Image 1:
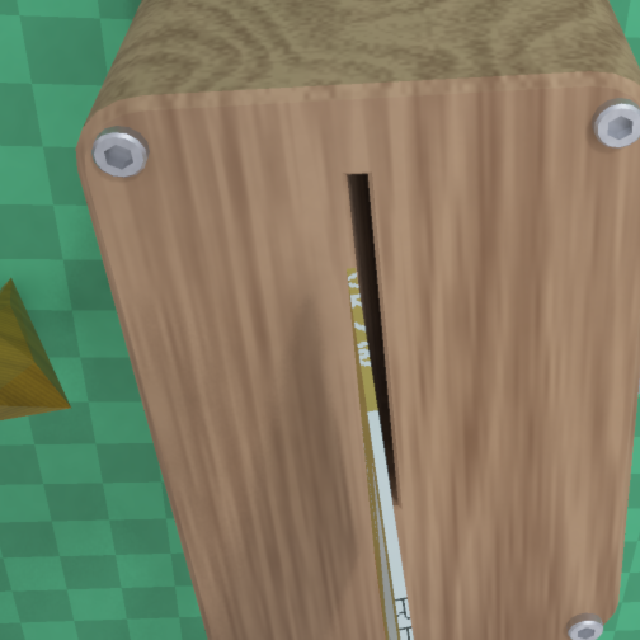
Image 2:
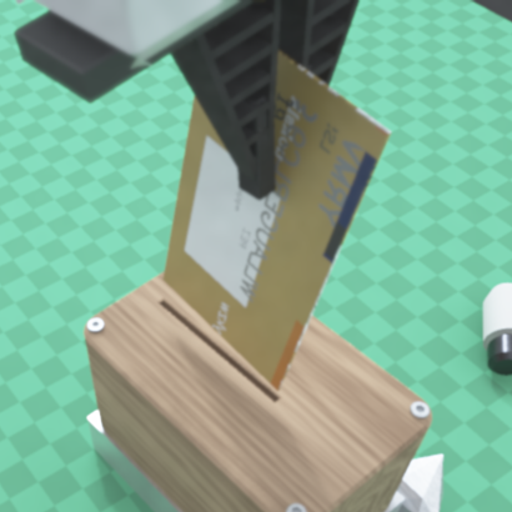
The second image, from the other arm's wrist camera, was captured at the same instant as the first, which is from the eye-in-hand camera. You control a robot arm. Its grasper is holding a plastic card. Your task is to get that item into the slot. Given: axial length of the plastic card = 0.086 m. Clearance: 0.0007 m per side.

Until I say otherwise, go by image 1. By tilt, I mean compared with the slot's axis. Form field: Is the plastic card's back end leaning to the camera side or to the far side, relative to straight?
The back end leans 5.0° to the far side.
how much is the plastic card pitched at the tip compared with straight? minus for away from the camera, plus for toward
+5.0°
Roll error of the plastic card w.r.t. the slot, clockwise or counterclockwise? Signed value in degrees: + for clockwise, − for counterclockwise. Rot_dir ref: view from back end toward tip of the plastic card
0.8
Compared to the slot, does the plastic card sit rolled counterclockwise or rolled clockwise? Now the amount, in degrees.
clockwise, 0.8°
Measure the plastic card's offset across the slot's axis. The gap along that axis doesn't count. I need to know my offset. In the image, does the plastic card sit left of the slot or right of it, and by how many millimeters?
Left of it, 1.0 mm
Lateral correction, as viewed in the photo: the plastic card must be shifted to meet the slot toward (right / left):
Right
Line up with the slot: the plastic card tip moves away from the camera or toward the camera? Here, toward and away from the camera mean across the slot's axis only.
toward
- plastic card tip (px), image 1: (366, 433)
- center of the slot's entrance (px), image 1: (375, 362)
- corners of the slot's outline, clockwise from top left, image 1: (346, 177), (367, 176), (398, 507), (381, 509)
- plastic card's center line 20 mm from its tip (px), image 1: (389, 594)
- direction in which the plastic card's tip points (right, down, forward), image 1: [-0.21, -0.61, 0.76]
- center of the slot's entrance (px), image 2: (216, 347)
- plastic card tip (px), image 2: (218, 333)
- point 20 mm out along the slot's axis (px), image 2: (218, 304)
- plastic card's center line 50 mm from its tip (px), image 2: (255, 201)
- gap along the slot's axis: 9.6 mm
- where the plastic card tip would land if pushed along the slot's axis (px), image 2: (217, 352)
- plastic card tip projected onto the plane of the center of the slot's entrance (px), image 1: (367, 374)
